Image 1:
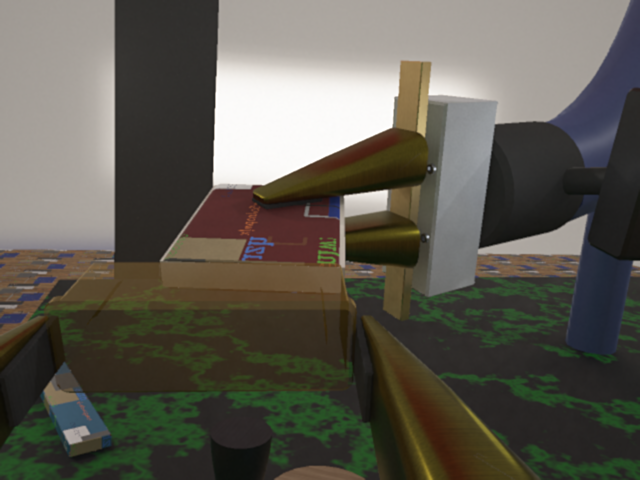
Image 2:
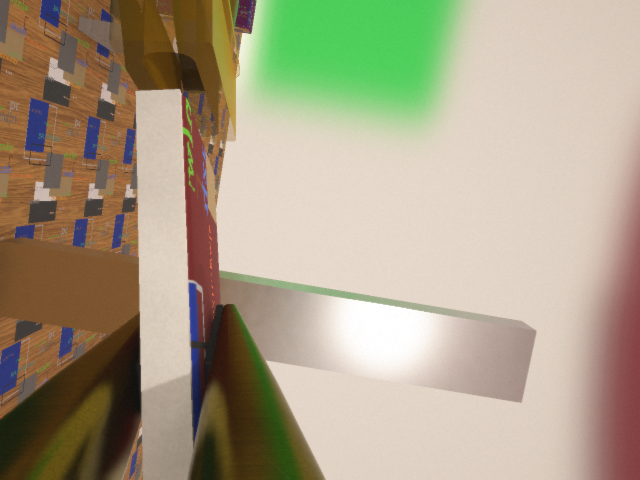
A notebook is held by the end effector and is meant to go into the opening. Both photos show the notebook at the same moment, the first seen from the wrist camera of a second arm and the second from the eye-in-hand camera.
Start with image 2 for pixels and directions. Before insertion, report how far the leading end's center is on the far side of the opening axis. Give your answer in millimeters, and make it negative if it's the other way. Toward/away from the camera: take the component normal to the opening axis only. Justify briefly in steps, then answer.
Image 2: leading end at (182, 143), opening at (186, 102)
Image 1: leading end at (251, 277), opening at (219, 298)
Let g be the gap along the axis, d the offset away from image 2's camera, and s the offset to the right in image 2
s ≈ -1.2 mm
In image 2 it looks 11.2 mm out along the axis: 0.93 g + 0.37 d = 11.2
In image 1 it looks 8.0 mm across the axis (right is positive): -0.89 d - 0.45 s = 8.0
Solving: g = 15.4 mm, d = -8.4 mm
So: -8.4

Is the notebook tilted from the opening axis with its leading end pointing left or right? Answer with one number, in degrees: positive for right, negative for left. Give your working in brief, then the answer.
Leading end at (182, 143)
50 mm back along its center line: (188, 324)
If it were straight, that would be at (180, 325)
The difference has a component of 8.5 px right
At about 3.92 px/mm, that's 8.5 / 3.92 = 2.2 mm
Its rear end leans asin(2.2 / 50) = 3° that way, so its leading end points left
So: -3

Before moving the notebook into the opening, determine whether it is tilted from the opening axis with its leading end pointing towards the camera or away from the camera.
Away

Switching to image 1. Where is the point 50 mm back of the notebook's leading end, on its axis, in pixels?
(269, 222)

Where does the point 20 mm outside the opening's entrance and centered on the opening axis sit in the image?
(227, 272)

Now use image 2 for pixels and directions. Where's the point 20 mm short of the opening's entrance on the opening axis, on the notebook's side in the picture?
(186, 168)

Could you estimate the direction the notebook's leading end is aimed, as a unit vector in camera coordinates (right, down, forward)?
[-0.09, -0.98, 0.20]

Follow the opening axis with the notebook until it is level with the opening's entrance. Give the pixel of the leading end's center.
(182, 91)

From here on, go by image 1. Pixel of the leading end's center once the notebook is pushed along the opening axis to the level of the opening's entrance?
(247, 297)
